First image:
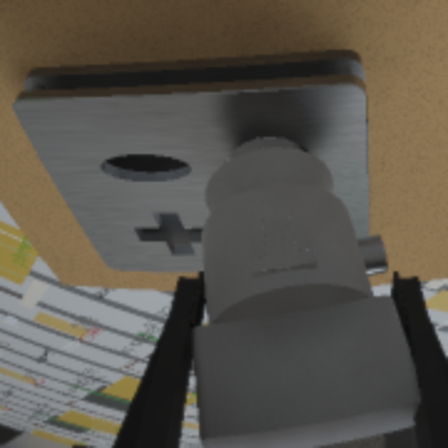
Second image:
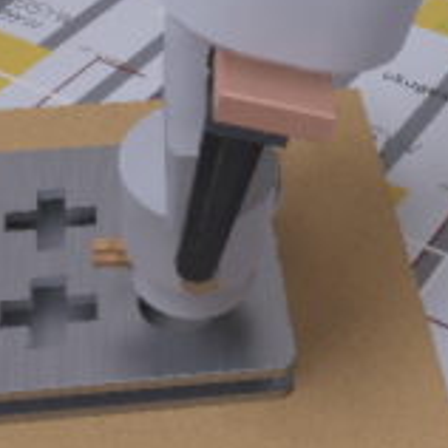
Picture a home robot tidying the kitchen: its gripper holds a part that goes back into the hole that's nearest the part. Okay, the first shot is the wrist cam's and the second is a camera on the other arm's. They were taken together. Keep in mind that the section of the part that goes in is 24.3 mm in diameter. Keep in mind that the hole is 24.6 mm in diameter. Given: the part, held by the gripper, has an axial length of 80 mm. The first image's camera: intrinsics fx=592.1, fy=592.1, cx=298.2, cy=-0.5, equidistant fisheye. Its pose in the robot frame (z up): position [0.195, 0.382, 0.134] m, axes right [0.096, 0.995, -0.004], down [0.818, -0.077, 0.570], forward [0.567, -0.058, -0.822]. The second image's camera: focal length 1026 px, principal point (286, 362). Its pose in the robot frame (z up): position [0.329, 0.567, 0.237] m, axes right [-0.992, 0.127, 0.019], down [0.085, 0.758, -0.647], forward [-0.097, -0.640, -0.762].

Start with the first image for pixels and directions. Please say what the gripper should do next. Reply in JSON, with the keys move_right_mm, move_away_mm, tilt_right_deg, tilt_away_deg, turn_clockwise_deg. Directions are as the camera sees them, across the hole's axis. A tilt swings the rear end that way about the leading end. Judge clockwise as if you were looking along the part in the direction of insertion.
{"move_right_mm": 1.9, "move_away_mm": 3.3, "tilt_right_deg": -9, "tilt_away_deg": 6, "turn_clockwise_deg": 0}
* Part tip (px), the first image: (265, 167)
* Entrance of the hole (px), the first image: (272, 164)
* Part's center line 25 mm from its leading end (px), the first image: (277, 235)
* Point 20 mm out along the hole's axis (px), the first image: (269, 221)
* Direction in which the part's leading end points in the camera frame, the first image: [-0.16, -0.49, 0.86]
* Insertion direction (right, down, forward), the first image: [0.00, -0.57, 0.82]
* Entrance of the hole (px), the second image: (180, 300)
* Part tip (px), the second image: (191, 286)
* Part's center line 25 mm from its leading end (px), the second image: (194, 232)
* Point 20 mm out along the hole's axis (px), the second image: (176, 249)
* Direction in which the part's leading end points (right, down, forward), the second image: [-0.11, 0.51, 0.85]
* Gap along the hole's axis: 3.7 mm
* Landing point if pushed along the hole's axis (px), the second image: (192, 296)
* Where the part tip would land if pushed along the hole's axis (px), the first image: (265, 157)
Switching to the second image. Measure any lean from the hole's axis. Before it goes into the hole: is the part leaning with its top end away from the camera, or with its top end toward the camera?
toward
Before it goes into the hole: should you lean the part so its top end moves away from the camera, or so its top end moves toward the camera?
away
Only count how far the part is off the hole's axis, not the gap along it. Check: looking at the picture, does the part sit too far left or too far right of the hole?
Too far right
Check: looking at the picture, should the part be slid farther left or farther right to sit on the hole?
Farther left
